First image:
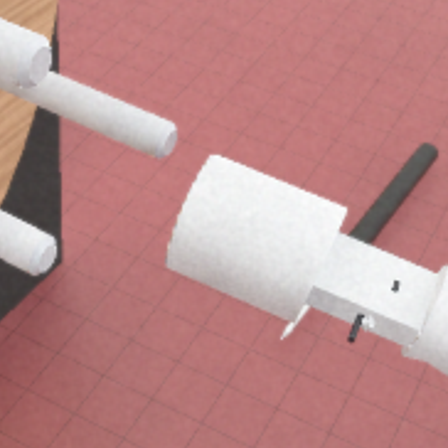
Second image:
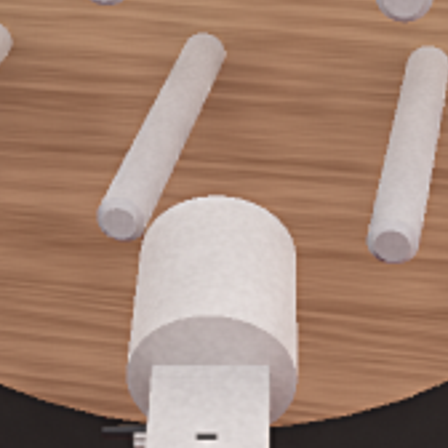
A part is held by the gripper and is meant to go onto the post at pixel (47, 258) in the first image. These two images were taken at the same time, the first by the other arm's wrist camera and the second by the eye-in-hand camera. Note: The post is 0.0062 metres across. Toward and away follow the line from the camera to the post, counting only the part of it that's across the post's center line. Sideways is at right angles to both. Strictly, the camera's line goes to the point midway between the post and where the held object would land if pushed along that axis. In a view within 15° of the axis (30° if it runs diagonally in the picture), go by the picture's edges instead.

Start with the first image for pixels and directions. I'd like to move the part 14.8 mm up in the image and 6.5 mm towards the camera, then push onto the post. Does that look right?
Not yet. That move goes the wrong way. Swing the part's rear end 2° down in the image and 11° towards the camera, pivoting on its leading end. Shift the part 14.8 mm down in the image and 6.5 mm towards the camera. Then guide it straight on.
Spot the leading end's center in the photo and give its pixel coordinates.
(190, 211)
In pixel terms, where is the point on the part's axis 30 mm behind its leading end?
(389, 296)
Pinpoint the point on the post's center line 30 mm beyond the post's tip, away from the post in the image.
(231, 352)
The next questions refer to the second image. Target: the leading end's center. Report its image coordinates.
(218, 257)
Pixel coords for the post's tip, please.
(119, 223)
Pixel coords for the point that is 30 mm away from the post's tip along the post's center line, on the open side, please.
(48, 366)
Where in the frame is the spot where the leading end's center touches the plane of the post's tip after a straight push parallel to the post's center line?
(241, 195)
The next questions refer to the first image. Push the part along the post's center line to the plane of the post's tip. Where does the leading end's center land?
(109, 174)
